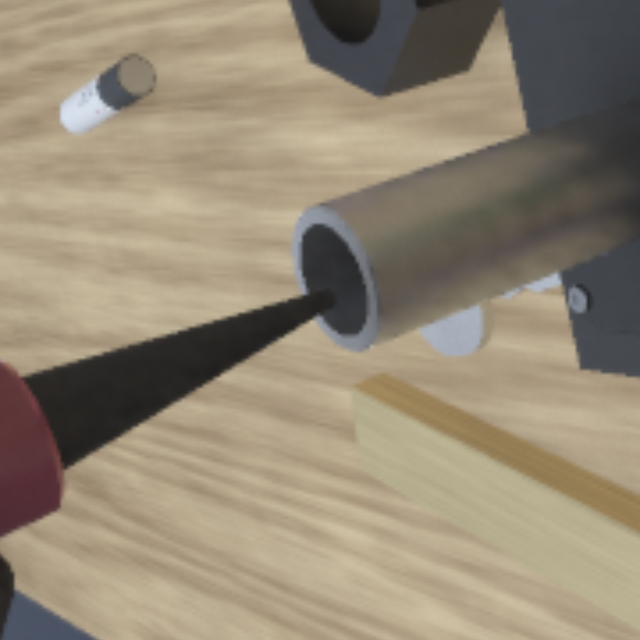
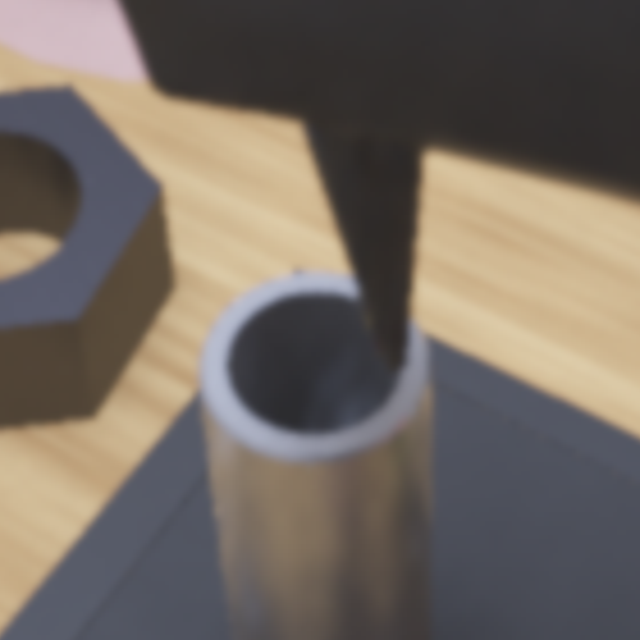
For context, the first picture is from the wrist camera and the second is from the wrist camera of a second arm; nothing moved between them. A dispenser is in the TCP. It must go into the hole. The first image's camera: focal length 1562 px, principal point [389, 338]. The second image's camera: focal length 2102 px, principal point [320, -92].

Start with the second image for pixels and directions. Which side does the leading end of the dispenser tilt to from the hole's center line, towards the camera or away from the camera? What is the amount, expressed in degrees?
2° away
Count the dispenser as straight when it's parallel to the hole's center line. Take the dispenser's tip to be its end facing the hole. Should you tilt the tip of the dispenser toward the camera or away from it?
toward
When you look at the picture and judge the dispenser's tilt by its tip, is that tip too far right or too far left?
The tip is too far right.
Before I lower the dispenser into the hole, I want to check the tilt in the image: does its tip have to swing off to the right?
No
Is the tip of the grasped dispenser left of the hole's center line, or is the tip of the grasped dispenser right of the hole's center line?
Right
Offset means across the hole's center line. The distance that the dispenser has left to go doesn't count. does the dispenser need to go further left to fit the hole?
yes
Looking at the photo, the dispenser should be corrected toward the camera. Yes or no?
No
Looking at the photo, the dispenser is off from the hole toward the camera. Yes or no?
Yes
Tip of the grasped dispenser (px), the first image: [330, 297]
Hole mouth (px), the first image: [333, 280]
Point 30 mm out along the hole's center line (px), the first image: [113, 362]
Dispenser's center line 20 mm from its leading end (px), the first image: [180, 363]
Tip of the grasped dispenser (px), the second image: [394, 360]
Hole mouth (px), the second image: [314, 360]
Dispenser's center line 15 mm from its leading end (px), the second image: [379, 239]
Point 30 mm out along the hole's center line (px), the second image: [297, 102]
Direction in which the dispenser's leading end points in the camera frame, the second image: [0.10, 0.73, 0.68]
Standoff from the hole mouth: 5 mm
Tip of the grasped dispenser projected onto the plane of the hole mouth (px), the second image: [395, 401]
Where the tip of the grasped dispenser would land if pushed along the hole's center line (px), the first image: [366, 283]
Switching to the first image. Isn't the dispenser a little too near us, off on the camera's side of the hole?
Yes
